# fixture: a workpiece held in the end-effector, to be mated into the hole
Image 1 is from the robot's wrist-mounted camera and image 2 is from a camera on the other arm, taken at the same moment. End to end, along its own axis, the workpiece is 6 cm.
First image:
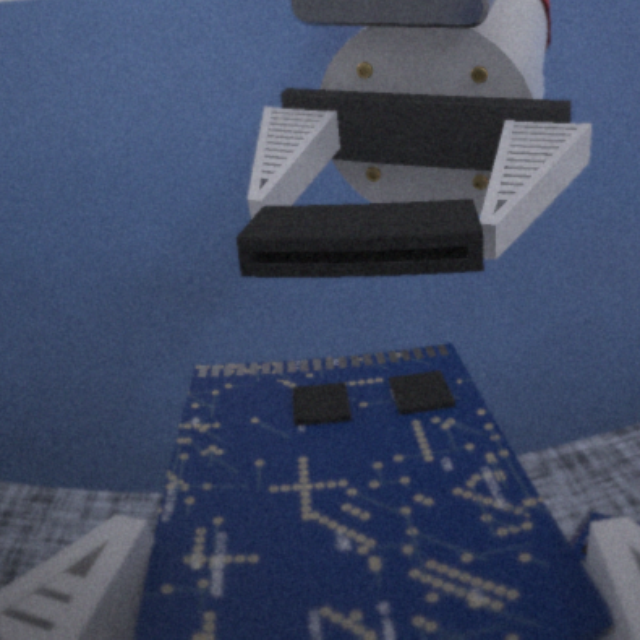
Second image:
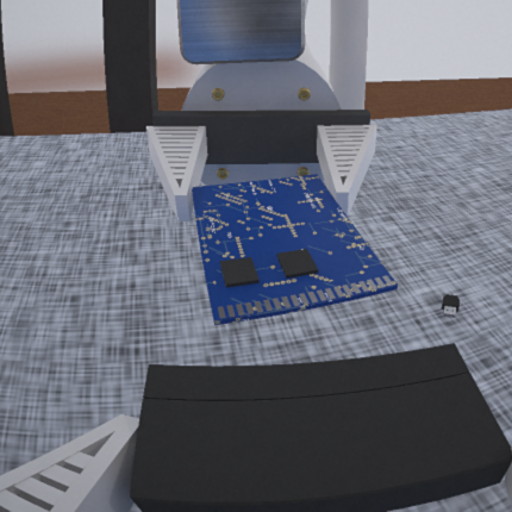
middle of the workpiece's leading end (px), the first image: (324, 361)
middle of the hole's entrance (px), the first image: (358, 257)
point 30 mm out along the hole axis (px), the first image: (340, 327)
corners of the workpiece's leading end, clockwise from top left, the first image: (196, 364), (450, 342), (450, 350), (198, 372)
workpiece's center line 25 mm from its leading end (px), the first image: (337, 454)
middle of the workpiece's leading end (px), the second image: (310, 307)
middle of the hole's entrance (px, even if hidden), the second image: (305, 377)
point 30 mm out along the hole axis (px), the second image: (290, 267)
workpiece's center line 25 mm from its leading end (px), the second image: (281, 243)
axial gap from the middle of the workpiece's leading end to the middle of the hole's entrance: 26 mm
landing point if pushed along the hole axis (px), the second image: (329, 403)
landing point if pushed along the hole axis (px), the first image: (342, 296)
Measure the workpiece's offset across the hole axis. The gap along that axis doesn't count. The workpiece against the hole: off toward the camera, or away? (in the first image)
away
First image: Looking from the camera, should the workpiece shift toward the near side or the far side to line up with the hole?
Near side
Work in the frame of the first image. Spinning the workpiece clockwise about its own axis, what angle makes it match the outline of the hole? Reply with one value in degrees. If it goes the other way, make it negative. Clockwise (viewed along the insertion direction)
0
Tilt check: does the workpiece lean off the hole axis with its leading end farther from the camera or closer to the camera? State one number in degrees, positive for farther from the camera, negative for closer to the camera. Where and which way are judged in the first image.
4
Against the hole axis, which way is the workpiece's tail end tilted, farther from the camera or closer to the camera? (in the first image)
closer
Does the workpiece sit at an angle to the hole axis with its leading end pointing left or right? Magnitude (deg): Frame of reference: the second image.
11° right
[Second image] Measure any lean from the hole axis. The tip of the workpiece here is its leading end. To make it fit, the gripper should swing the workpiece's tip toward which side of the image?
Left
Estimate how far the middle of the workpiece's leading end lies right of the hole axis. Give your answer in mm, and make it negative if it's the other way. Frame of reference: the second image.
3
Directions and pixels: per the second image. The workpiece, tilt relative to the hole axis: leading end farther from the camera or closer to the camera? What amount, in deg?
1° farther
